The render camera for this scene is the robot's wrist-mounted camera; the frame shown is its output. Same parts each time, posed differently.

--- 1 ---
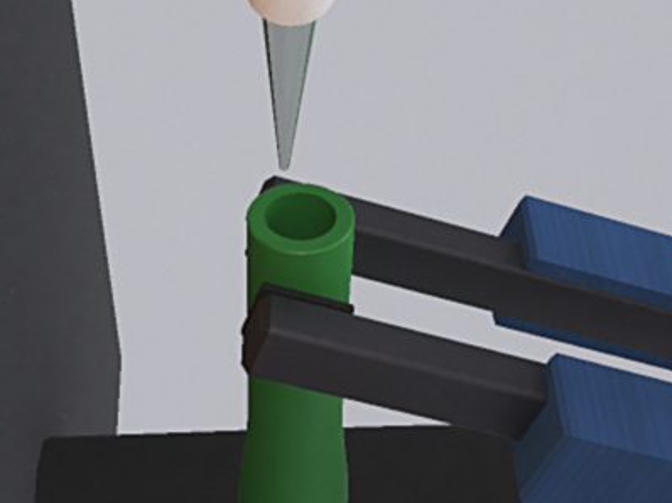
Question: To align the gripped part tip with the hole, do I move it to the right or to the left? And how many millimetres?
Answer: Right, 3.0 mm
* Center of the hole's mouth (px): (300,216)
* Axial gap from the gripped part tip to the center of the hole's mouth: 23.5 mm

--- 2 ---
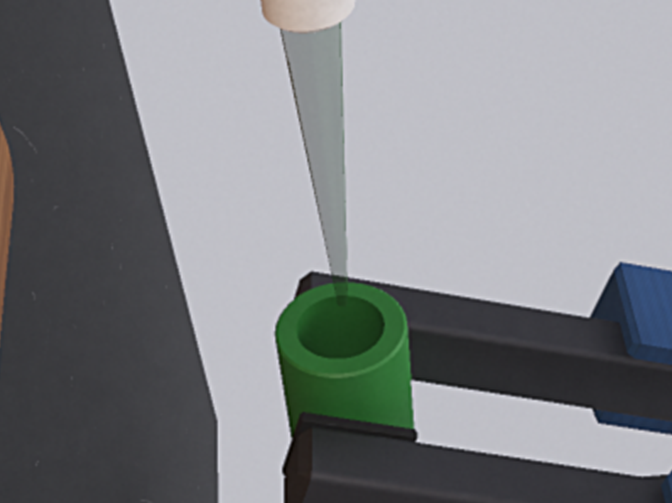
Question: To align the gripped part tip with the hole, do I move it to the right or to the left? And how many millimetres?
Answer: Left, 0.8 mm
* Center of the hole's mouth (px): (340,326)
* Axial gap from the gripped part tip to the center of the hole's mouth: 2.1 mm

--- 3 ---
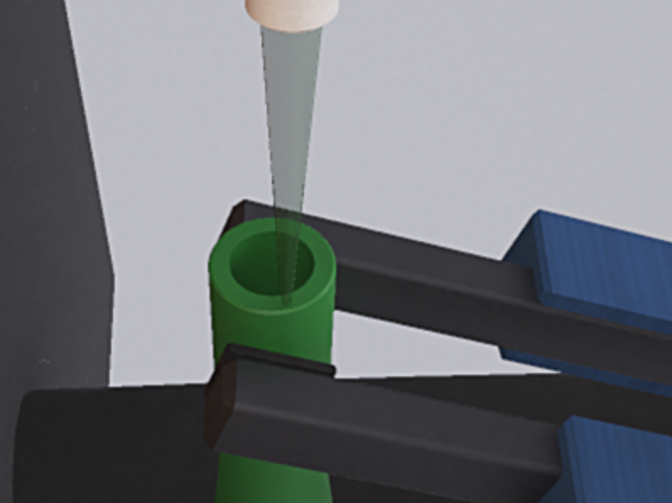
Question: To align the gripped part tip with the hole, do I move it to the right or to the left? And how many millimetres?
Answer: Left, 2.2 mm
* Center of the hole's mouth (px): (271,263)
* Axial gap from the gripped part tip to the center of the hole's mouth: 0.2 mm

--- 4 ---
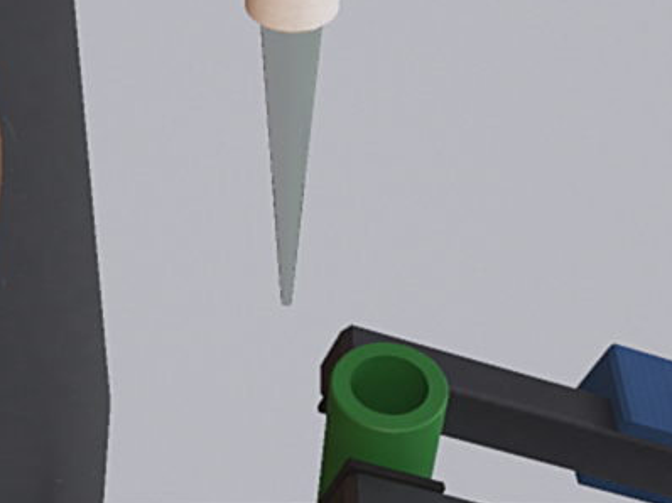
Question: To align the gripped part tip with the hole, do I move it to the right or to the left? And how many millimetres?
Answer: Right, 17.8 mm
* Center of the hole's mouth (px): (389,384)
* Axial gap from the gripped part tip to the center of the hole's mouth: 25.5 mm
